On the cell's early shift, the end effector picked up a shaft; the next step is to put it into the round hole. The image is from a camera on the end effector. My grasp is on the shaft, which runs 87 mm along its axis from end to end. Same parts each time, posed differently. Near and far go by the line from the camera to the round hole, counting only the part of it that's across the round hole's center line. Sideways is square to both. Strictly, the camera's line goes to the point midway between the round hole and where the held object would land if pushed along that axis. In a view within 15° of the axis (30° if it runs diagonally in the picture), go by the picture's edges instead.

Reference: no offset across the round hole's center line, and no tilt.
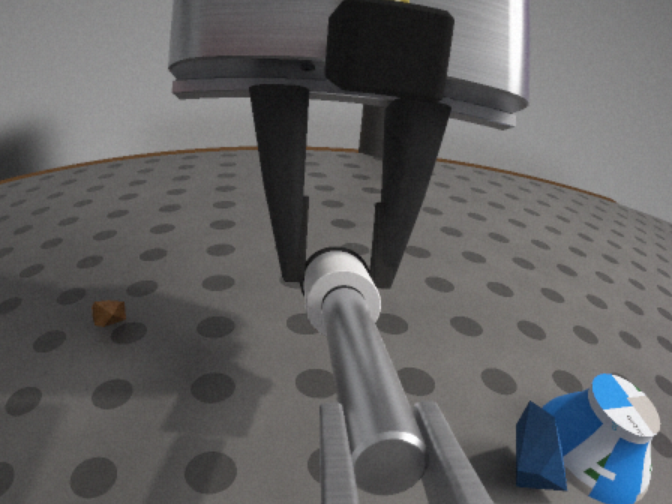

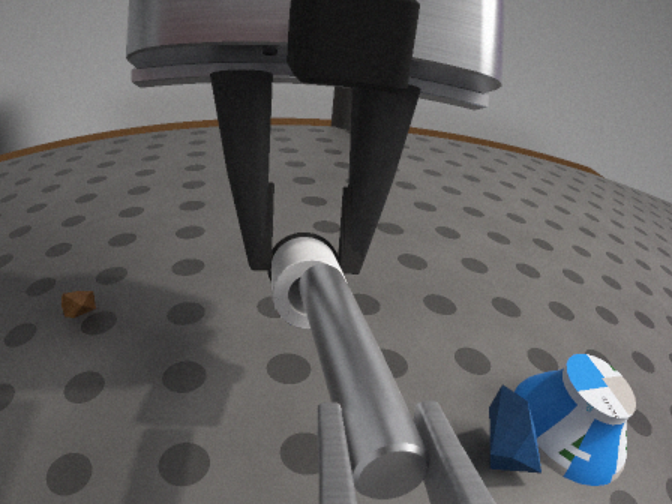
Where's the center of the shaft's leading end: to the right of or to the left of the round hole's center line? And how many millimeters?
4.6 mm right
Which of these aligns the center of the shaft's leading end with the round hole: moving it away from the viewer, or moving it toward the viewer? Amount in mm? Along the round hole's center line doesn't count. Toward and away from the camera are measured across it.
4.3 mm away
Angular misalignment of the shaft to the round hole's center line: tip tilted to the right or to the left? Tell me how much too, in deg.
1.9° left
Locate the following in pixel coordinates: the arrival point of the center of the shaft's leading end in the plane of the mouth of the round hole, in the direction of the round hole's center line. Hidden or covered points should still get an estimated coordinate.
(320, 281)
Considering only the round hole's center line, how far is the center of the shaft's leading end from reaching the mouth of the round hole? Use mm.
2.8 mm

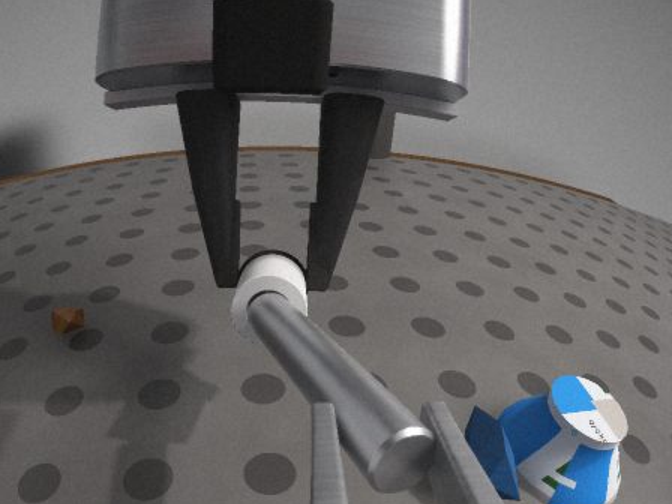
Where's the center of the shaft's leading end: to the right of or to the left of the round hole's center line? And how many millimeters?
0.0 mm
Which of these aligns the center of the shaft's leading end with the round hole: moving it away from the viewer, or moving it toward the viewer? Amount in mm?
0.1 mm away
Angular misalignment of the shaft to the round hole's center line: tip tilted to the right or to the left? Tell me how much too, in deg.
19.5° left
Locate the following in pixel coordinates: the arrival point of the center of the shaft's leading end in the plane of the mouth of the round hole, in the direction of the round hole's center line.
(268, 311)
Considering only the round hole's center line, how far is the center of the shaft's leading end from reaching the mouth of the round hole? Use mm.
2.5 mm

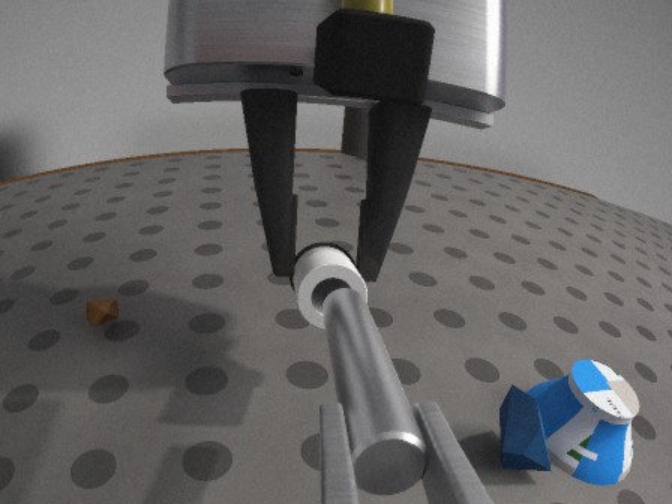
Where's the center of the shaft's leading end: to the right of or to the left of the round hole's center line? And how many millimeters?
2.5 mm right
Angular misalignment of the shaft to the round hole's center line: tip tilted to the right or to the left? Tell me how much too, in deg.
2.1° right
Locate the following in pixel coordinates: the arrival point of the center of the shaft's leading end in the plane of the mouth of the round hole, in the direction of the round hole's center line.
(339, 297)
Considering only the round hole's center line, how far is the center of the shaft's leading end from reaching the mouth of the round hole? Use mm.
12.1 mm

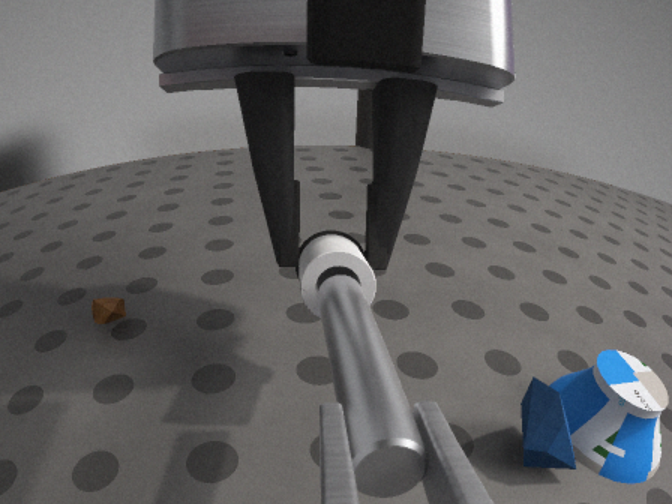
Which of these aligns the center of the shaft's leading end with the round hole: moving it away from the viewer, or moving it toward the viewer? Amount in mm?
1.6 mm toward
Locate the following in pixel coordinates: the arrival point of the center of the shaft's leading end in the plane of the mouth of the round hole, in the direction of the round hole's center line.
(338, 291)
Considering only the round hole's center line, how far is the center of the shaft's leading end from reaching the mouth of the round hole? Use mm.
3.7 mm

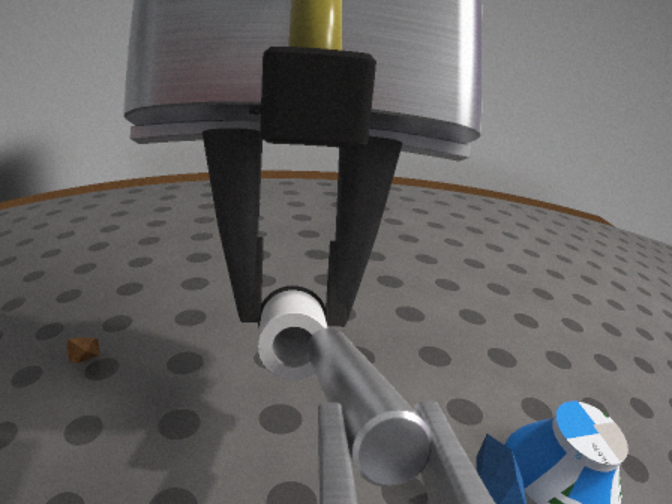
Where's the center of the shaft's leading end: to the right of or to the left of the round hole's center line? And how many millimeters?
11.8 mm right
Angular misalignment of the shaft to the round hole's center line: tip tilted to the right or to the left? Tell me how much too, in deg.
4.4° left
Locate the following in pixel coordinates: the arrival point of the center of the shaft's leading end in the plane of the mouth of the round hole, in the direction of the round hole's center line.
(327, 347)
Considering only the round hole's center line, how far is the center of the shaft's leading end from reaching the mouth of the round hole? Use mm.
1.3 mm

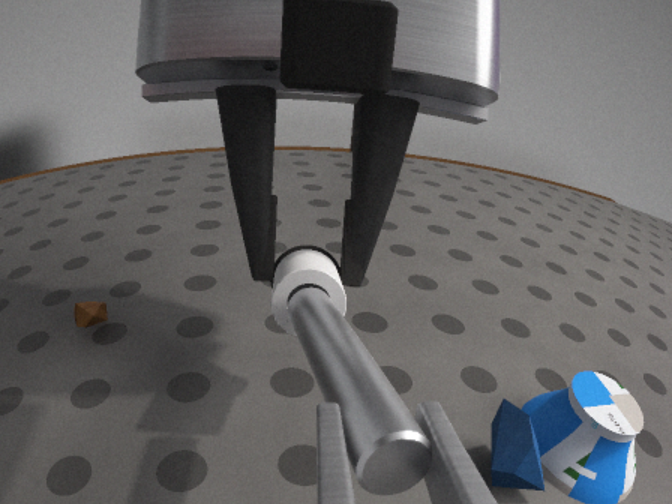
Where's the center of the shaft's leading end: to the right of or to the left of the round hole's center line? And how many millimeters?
0.0 mm
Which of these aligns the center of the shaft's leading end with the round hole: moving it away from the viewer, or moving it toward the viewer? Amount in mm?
0.0 mm
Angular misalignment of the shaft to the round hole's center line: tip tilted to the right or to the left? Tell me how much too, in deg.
8.9° left
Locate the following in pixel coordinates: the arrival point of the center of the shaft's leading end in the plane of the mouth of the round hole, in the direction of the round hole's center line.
(308, 304)
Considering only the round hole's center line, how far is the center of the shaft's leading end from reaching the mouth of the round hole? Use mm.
3.4 mm
